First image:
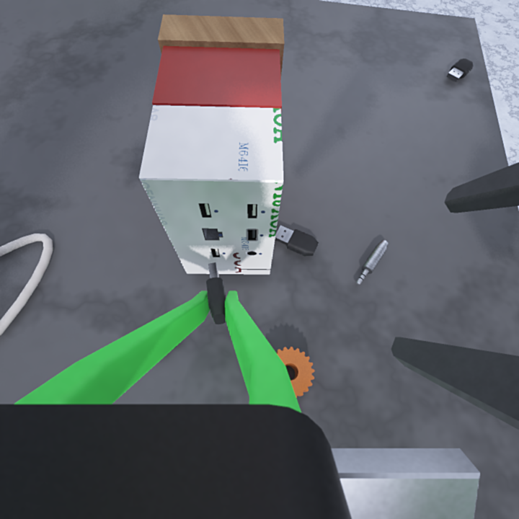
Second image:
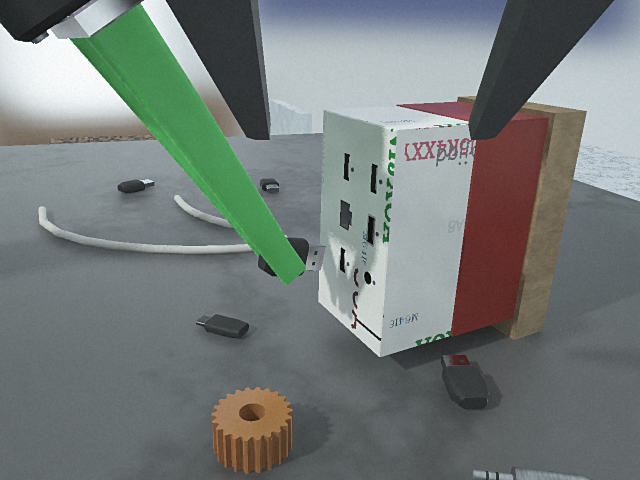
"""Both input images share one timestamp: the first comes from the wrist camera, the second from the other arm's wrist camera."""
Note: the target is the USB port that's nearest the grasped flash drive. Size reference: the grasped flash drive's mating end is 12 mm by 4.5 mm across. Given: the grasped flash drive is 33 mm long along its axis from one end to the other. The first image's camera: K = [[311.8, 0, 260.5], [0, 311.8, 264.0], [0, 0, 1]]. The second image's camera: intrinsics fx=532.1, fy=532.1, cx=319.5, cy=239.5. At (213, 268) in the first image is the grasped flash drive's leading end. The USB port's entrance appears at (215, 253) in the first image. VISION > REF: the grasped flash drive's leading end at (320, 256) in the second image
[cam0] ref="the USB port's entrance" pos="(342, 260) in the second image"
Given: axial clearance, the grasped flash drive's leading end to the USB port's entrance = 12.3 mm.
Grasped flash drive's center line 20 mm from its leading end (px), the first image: (217, 297)
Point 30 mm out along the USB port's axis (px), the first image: (212, 299)
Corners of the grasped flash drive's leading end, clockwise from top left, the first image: (208, 263), (216, 262), (218, 274), (211, 275)
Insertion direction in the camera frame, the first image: [0.00, -0.92, 0.40]
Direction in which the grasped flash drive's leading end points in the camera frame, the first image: [-0.18, -0.78, 0.60]
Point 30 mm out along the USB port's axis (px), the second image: (286, 271)
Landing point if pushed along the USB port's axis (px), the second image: (343, 252)
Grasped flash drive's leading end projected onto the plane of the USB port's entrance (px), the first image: (214, 250)
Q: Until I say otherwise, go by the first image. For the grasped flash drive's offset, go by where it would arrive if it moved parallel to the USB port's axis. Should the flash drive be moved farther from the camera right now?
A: Yes
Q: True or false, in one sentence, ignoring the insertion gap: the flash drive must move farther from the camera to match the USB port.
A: True, it must move farther from the camera.
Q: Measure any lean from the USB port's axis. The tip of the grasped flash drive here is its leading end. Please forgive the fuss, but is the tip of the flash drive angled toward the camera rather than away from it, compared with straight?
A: No
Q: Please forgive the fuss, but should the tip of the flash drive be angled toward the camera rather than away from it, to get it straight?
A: Yes
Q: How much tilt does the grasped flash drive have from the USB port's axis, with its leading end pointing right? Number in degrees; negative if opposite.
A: -8
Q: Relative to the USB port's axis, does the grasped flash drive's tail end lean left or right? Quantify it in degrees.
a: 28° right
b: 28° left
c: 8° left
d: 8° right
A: d
